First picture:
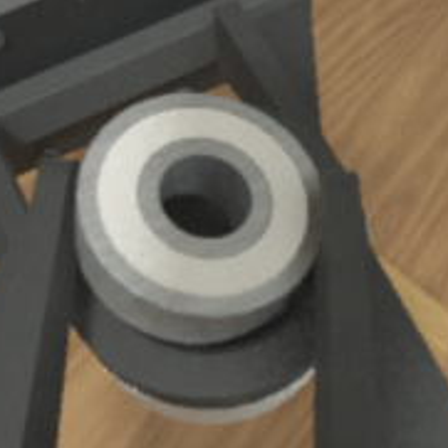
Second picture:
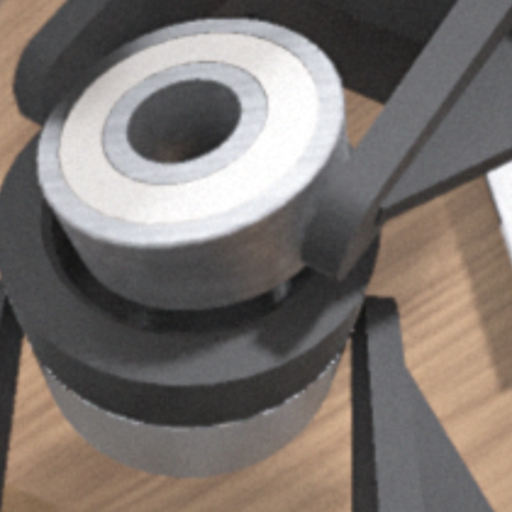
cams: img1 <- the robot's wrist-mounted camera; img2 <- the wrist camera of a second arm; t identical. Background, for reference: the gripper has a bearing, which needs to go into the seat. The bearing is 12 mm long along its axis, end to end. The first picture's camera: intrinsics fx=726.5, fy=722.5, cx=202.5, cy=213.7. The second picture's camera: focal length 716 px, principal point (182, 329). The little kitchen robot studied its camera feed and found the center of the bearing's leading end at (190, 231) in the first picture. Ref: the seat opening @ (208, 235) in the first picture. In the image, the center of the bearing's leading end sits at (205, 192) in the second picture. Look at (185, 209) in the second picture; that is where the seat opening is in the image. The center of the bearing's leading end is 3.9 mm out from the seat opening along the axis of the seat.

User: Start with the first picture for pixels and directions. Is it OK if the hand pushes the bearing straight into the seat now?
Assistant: No. Tilt the bearing's rear end 12° to the left and 3° toward the viewer, pivoting on its leading end. Shift the bearing 0.0026 m to the right and 0.0007 m away from the viewer. Then slide it straight in.
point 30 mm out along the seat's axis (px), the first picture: (204, 145)
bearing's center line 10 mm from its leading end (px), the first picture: (203, 201)
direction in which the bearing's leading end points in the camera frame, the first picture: [-0.19, 0.44, 0.88]
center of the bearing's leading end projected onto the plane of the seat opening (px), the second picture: (205, 212)
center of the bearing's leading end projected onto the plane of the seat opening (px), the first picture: (191, 241)
